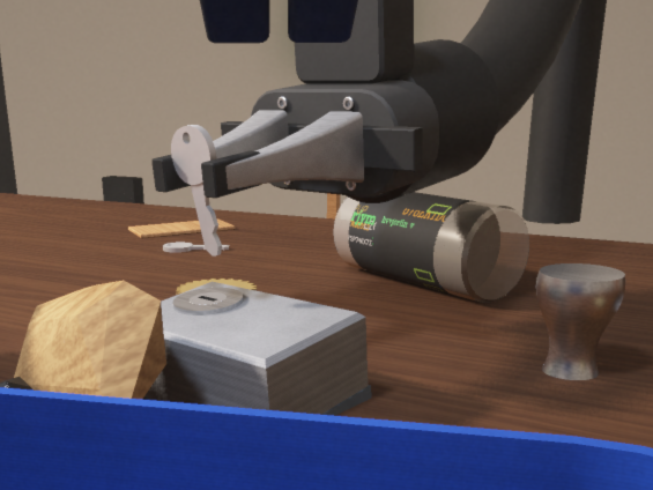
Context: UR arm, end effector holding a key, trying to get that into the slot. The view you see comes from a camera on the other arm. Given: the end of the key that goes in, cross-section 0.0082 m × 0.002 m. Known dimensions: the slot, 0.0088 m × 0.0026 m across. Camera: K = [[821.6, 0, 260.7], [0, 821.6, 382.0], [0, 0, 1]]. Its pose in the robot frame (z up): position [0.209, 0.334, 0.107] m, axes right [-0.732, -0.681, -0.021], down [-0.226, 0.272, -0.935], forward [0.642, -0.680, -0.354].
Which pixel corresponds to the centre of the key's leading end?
(216, 255)
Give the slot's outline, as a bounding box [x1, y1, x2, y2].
[197, 295, 218, 301]
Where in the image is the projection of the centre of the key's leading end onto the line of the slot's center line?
(202, 251)
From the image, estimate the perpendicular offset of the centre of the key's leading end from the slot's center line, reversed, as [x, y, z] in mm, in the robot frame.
[8.3, -0.8, 0.1]
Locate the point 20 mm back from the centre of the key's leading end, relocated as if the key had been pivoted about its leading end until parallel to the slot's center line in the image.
(210, 199)
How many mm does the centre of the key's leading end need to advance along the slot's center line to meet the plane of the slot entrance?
18.1 mm
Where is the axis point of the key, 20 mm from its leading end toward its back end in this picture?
(203, 199)
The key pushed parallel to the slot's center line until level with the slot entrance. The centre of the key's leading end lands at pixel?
(221, 302)
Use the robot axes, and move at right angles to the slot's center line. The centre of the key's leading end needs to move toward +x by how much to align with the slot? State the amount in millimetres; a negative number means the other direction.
8.3
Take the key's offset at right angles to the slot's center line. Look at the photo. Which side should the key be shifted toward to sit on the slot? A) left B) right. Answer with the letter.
A
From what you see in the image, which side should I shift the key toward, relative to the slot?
The left
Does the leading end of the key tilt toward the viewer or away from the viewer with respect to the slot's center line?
Toward
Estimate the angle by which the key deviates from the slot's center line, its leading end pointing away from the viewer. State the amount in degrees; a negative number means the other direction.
-11
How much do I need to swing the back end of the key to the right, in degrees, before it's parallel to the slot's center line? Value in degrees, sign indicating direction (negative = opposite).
7
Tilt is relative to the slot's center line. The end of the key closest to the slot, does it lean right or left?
It leans right.
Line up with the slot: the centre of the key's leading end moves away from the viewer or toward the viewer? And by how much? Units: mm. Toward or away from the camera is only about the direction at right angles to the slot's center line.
6.6 mm away
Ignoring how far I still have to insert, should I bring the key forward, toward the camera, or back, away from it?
I should bring it back.
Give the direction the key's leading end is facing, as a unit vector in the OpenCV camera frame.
[0.21, 0.95, 0.24]
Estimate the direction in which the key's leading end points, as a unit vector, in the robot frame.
[-0.22, -0.05, -0.98]
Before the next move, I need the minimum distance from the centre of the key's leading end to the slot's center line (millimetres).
8.3
